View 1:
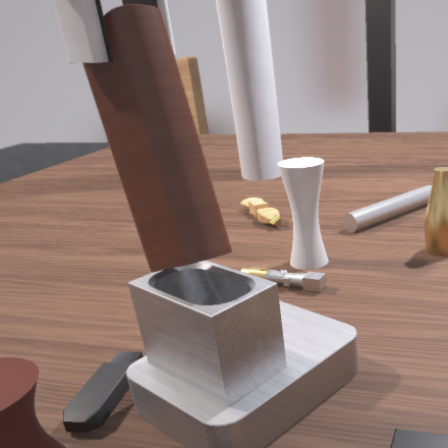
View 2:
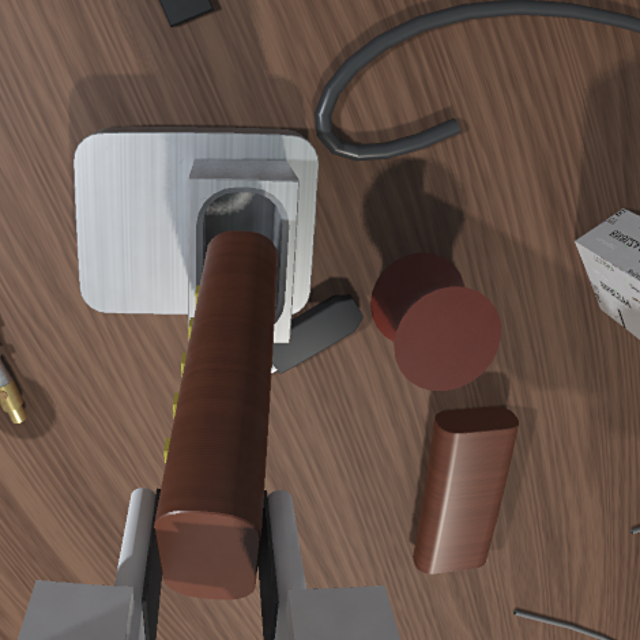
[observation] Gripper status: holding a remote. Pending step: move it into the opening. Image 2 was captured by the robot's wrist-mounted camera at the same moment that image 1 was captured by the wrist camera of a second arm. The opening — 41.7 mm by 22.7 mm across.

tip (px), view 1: (190, 262)
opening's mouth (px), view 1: (200, 282)
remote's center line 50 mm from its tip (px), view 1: (148, 127)
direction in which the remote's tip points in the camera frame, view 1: [0.25, 0.95, 0.18]
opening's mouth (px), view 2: (241, 264)
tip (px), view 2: (241, 286)
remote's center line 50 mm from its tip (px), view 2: (224, 427)
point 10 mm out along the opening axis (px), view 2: (242, 275)
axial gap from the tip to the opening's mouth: 7 mm
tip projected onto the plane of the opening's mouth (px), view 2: (240, 278)
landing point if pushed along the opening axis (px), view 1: (194, 279)

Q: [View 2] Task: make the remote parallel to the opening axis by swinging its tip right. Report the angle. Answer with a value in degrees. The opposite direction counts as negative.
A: -7

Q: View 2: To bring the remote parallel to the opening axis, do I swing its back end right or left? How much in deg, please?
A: right, 7°

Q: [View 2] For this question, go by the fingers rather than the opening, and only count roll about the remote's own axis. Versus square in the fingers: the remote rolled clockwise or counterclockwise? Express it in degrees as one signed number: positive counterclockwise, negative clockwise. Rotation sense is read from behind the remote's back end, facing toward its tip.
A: 1

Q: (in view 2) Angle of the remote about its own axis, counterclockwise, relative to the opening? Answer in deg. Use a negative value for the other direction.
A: 0

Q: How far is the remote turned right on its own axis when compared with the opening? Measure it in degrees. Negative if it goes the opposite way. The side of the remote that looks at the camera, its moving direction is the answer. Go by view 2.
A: 0

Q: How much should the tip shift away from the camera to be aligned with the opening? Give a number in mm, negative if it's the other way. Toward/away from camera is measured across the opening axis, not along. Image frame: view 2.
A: -4

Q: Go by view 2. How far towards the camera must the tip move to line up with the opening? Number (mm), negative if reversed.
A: 4

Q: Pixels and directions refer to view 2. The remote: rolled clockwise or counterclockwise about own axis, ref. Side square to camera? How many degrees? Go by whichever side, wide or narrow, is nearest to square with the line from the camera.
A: counterclockwise, 4°

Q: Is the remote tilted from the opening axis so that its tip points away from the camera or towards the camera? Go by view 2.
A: towards
